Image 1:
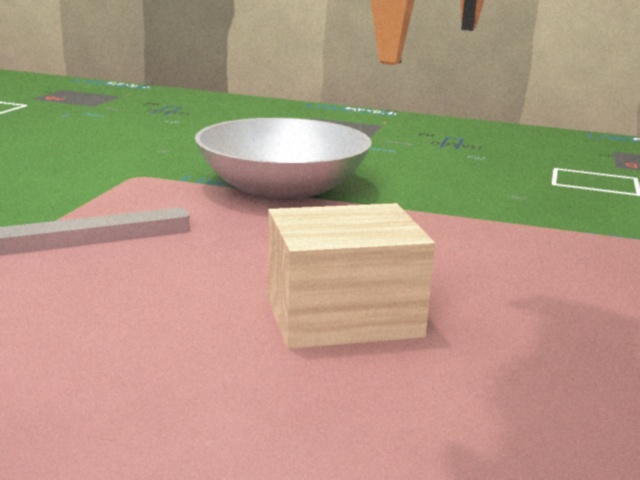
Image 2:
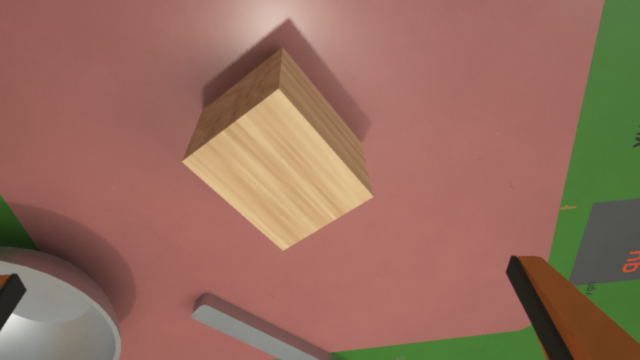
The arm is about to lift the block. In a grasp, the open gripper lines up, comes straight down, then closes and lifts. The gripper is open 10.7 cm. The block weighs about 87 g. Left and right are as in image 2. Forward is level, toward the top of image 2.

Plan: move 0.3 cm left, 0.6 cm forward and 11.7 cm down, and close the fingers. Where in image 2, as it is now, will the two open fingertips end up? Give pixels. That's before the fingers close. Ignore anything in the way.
(151, 61) and (401, 54)

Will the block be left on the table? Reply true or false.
true

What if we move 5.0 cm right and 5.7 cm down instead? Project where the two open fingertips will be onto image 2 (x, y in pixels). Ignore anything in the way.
(266, 144) and (590, 135)

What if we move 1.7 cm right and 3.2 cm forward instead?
(48, 154) and (639, 137)
